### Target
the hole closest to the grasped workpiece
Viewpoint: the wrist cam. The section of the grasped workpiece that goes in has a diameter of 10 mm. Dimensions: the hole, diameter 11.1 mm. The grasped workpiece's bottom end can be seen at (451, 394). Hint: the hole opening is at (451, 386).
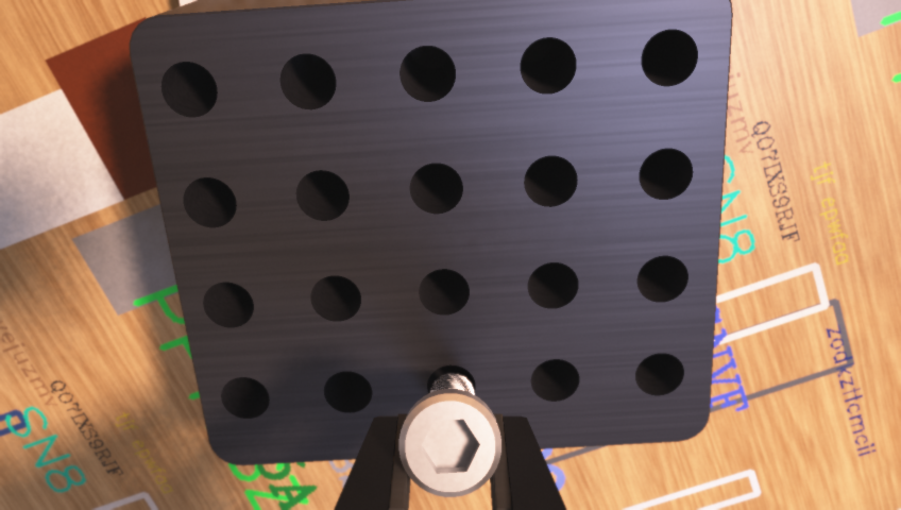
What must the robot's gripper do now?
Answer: Tilt the grasped workpiece's back end 25° away from the camera, pivoting on its leading end. Then push it straight in.
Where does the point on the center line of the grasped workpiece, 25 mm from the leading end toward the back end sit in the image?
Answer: (451, 410)
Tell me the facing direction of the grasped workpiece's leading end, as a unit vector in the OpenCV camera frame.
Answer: [0.01, 0.05, 1.00]
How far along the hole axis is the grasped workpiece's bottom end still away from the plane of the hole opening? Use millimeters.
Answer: 3.3 mm
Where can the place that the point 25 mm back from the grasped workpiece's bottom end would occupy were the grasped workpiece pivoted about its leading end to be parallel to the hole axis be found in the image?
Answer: (452, 463)
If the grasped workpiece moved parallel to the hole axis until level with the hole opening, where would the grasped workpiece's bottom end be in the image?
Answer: (451, 387)
